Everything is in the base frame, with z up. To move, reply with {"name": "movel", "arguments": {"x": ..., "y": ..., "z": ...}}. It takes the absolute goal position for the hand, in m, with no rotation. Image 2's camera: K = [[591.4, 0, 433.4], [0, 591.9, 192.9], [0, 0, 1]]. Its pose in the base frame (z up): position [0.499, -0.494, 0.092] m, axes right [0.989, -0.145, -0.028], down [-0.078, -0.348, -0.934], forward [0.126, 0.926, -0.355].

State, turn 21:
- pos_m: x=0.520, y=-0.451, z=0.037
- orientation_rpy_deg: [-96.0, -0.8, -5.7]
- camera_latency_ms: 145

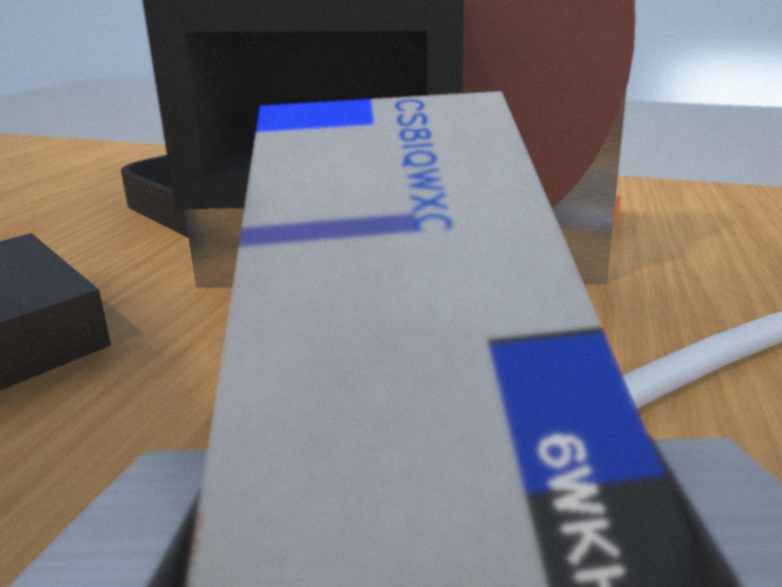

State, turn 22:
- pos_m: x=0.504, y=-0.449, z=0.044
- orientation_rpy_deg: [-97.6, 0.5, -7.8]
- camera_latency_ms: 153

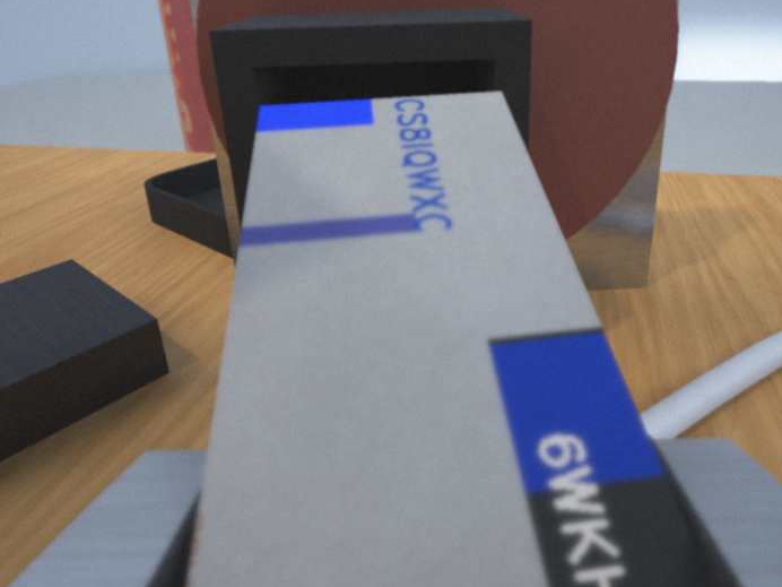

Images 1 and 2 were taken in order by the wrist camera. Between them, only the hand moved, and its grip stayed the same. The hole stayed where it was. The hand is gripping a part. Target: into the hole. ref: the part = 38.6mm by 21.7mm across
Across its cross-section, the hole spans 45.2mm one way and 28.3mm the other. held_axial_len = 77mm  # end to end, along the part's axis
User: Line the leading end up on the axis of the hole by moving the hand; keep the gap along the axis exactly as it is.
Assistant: {"name": "movel", "arguments": {"x": 0.502, "y": -0.449, "z": 0.043}}
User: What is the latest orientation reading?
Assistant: [-97.6, 0.5, -7.8]
